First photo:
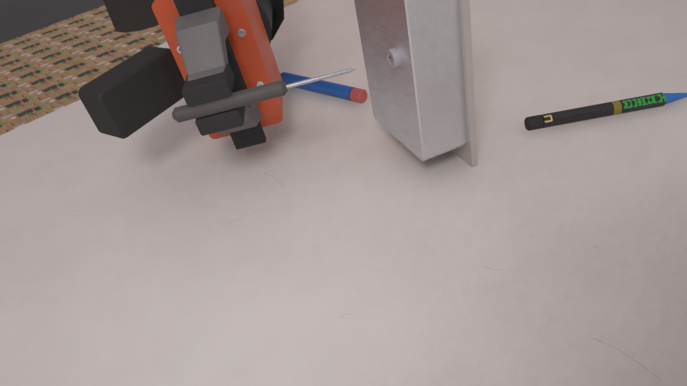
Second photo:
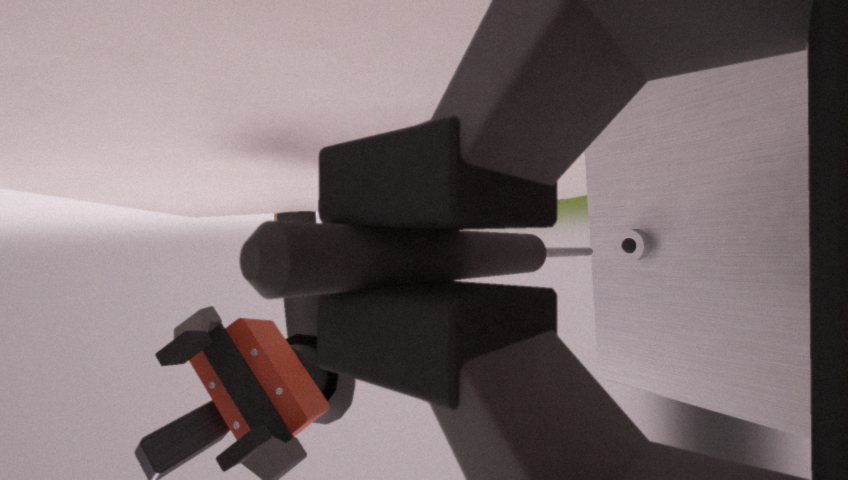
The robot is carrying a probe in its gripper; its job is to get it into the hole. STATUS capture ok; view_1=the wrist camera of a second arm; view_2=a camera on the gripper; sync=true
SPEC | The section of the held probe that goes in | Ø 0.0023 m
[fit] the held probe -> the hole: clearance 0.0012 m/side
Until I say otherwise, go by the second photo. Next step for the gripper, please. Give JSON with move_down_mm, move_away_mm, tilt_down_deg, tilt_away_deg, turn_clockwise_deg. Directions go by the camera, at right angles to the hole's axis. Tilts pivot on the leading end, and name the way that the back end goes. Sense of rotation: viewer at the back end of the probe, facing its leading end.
{"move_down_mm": -0.6, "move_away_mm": 1.2, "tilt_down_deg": 2, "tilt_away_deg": 19, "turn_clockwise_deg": 0}
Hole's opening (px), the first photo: (390, 59)
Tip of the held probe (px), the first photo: (356, 68)
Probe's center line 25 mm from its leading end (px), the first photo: (310, 80)
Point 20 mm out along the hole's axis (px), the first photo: (355, 70)
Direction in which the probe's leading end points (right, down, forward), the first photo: [0.97, -0.24, -0.07]
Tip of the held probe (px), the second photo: (592, 251)
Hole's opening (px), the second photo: (628, 245)
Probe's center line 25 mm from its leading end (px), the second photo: (556, 252)
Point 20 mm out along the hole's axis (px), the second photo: (586, 250)
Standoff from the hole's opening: 19.0 mm
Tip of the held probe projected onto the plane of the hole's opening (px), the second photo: (632, 246)
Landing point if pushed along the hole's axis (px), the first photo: (388, 57)
